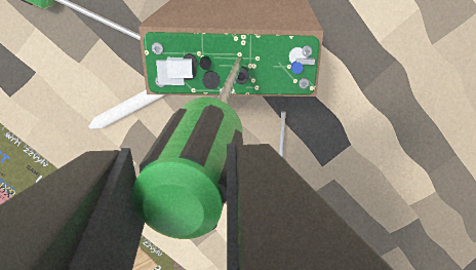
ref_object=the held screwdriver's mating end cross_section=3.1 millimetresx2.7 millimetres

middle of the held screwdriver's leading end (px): (239, 60)
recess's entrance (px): (241, 76)
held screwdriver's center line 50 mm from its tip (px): (219, 106)
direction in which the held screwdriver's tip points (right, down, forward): [0.08, -0.58, 0.81]
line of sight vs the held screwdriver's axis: 16°
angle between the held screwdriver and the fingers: 8°
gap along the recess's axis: 8.6 mm
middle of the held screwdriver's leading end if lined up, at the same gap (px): (242, 82)
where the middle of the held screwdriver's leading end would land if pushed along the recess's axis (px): (239, 54)

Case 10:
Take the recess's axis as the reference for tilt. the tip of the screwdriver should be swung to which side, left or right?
left

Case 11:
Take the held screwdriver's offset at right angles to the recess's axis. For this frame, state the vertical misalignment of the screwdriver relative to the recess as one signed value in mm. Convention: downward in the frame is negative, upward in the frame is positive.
+8.5 mm

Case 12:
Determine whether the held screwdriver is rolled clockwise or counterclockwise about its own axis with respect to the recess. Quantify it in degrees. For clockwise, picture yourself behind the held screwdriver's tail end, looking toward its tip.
Unclear from this view: probably between 10° clockwise and 22° counterclockwise. A closer look or another angle would help.

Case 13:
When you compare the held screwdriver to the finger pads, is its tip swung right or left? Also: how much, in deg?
right, 8°
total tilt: 9°
